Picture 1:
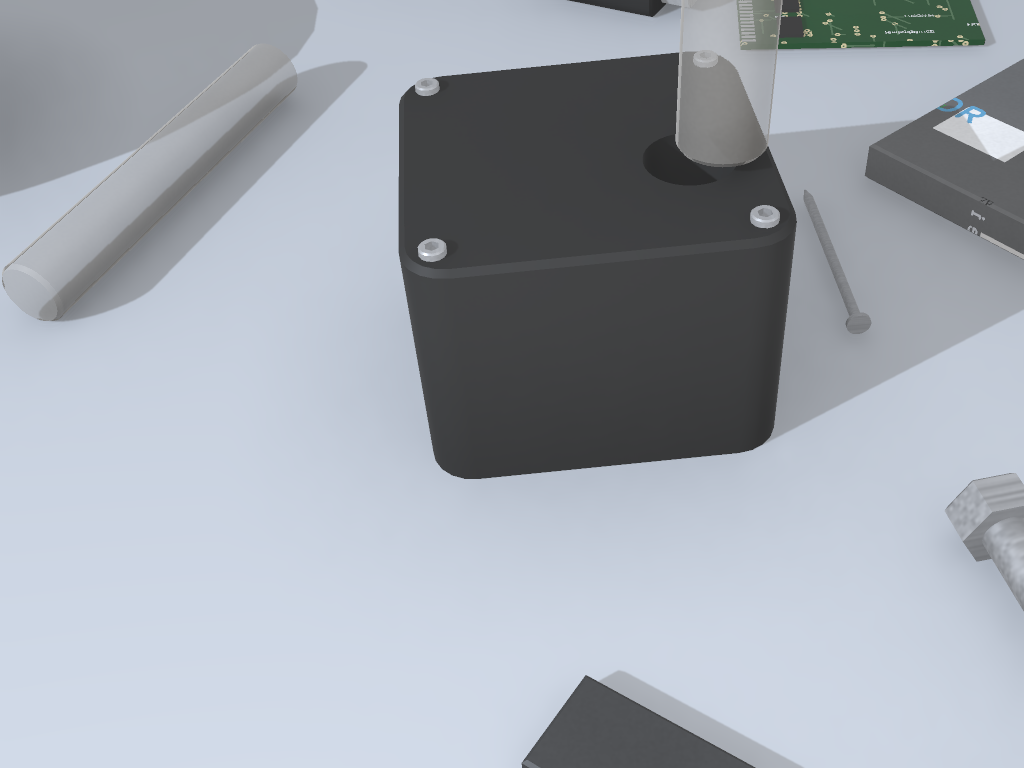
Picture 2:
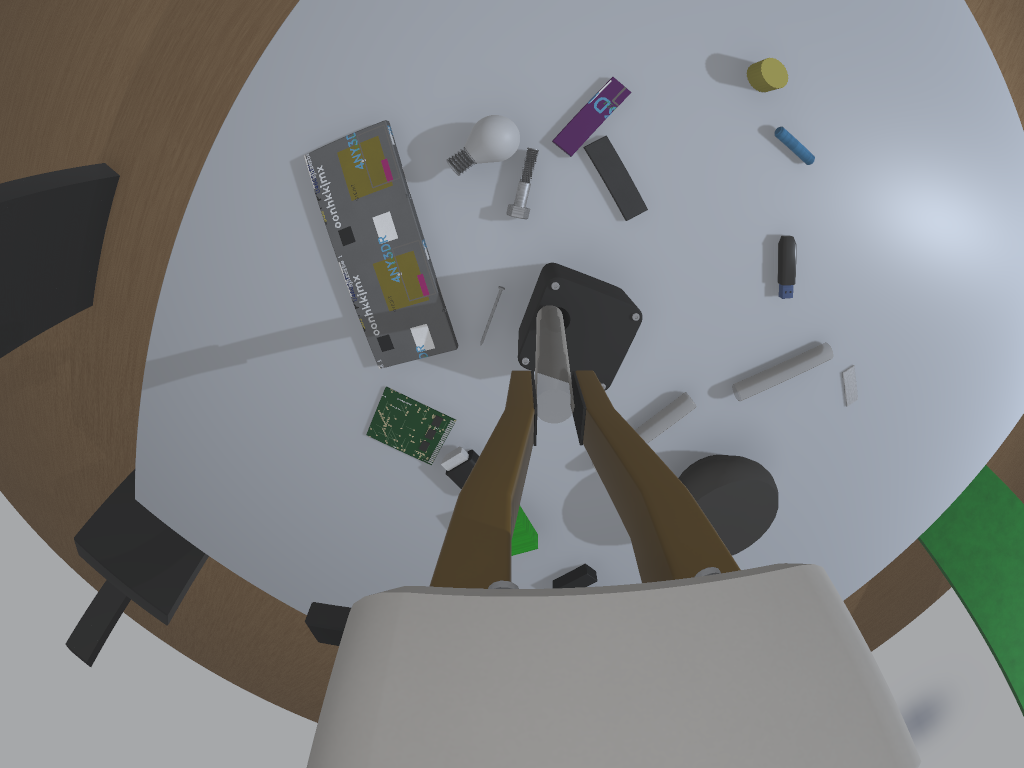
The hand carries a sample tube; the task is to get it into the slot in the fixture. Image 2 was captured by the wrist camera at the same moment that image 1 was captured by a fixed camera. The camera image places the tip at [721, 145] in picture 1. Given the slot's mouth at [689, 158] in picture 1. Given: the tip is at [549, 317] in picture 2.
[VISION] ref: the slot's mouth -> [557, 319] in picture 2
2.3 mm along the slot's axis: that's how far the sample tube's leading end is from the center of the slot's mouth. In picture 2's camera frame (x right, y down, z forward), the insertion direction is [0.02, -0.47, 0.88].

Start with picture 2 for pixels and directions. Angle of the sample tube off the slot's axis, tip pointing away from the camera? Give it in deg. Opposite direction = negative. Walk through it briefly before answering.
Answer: Tip at [549, 317]
50 mm back along its center line: [551, 353]
If it were straight, that would be at [555, 350]
The difference has a component of 2.3 px farther from the camera
At about 1.95 px/mm, that's 2.3 / 1.95 = 1.2 mm
Its back end leans asin(1.2 / 50) = 1° that way, so its tip points closer to the camera
Answer: -1

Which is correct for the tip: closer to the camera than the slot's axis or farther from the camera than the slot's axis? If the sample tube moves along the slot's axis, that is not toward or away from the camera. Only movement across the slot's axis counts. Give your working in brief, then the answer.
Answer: Picture 2: tip at [549, 317], slot at [557, 319]
Picture 1: tip at [721, 145], slot at [689, 158]
Let g be the gap along the axis, d the offset away from picture 2's camera, and s the offset to the right in picture 2
s ≈ -3.8 mm
In picture 2 it looks -2.5 mm out along the axis: 0.33 g + 0.95 d + 0.02 s = -2.5
In picture 1 it looks 2.1 mm out along the axis: 0.84 g + 0.4 d - 0.38 s = 2.1
Solving: g = 2.4 mm, d = -3.4 mm
Answer: closer

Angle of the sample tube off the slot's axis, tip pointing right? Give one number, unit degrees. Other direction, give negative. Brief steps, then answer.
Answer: Tip at [549, 317]
50 mm back along its center line: [551, 353]
If it were straight, that would be at [555, 350]
The difference has a component of 4.8 px left
At about 2.12 px/mm, that's 4.8 / 2.12 = 2.3 mm
Its back end leans asin(2.3 / 50) = 3° that way, so its tip points right
Answer: +3

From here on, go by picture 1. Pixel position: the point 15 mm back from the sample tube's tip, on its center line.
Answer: [727, 61]

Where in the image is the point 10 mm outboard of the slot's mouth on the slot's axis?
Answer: [691, 105]

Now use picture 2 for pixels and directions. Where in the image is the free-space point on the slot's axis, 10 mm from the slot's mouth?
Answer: [558, 325]

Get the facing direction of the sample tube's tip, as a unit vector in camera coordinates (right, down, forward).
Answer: [0.06, -0.50, 0.86]

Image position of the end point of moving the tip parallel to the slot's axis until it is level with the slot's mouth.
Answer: [549, 315]

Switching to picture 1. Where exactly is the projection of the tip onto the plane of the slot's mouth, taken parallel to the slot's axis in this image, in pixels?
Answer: [720, 157]
